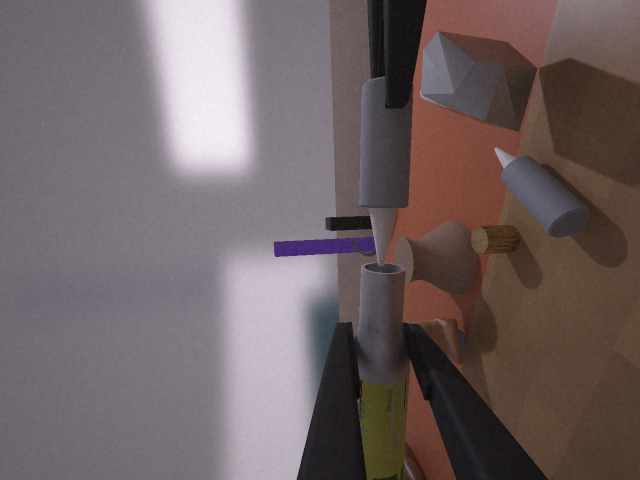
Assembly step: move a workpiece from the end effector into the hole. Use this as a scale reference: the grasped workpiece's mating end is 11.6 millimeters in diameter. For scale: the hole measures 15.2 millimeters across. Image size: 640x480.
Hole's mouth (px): (383, 267)
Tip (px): (381, 265)
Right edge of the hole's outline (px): (402, 268)
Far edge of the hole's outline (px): (383, 263)
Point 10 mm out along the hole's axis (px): (384, 243)
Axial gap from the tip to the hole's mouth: 1.1 mm
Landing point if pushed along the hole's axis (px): (381, 267)
